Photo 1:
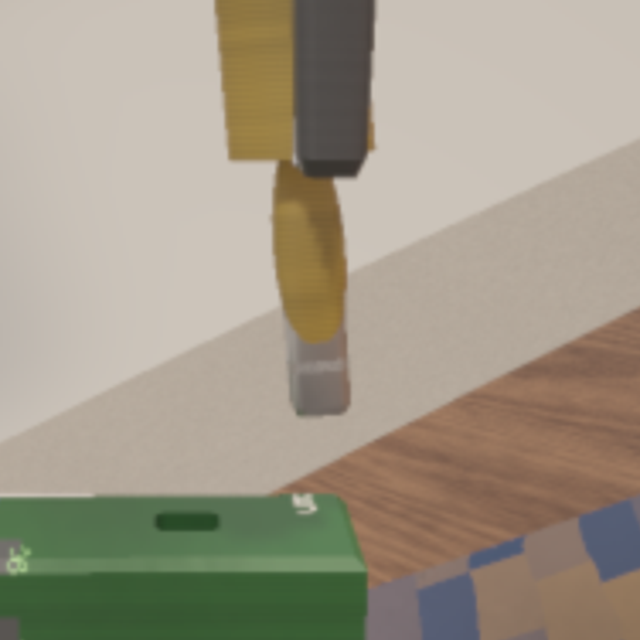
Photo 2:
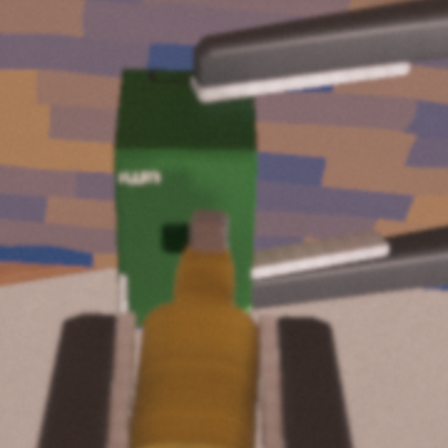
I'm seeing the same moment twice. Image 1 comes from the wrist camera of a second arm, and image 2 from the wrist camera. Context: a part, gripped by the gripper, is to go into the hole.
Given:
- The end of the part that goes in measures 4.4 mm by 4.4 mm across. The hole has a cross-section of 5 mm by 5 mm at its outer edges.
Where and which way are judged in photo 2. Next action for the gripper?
Swing the part's back end 3° to the right and 5° nearer to the camera, pivoting on its tip. Move the part 3.8 mm to the left and 10.0 mm further from the camera. Then push it straight in.
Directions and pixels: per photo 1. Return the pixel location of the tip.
[321, 411]
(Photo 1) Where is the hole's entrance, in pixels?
[187, 521]
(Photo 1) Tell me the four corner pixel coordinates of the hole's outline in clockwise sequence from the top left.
[155, 512], [218, 512], [220, 531], [155, 531]
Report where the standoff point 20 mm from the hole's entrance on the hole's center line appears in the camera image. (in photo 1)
[187, 269]
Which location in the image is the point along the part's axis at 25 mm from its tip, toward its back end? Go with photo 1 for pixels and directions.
[294, 78]
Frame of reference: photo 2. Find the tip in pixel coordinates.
[210, 221]
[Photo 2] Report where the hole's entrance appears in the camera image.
[179, 238]
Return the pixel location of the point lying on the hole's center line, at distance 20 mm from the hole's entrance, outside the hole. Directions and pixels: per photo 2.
[176, 338]
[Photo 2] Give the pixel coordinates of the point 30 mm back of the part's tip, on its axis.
[195, 408]
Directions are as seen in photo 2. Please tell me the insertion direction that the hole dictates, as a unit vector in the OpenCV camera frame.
[0.02, -0.66, 0.75]
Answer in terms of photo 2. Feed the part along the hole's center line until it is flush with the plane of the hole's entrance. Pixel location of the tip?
[210, 175]
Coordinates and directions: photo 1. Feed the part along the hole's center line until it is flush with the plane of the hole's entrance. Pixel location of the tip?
[318, 536]
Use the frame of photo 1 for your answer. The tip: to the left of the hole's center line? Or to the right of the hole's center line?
right
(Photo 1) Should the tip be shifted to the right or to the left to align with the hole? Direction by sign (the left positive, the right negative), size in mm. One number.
10.2
